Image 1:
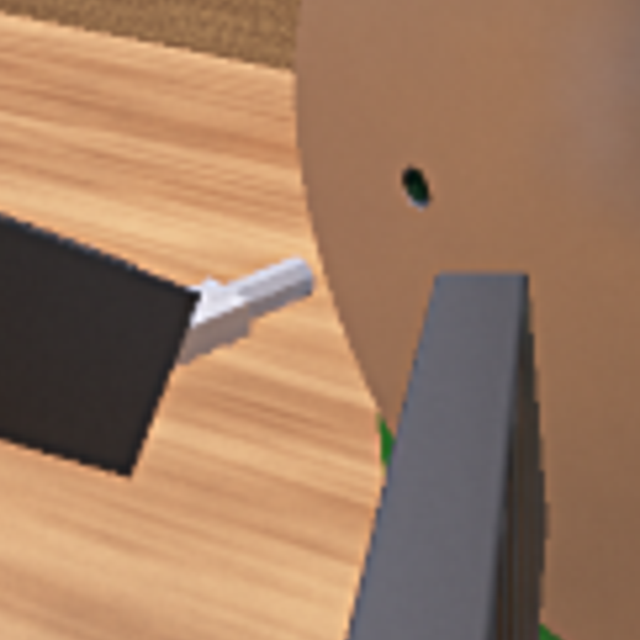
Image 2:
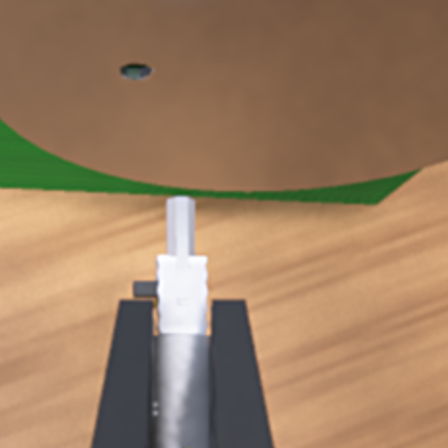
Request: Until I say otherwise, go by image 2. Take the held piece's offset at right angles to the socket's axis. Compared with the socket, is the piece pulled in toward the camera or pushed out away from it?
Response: Pushed out
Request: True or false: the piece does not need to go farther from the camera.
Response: True
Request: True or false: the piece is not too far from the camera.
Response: False
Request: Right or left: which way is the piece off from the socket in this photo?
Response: It's off to the right.
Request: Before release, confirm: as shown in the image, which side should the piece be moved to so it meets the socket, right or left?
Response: Left
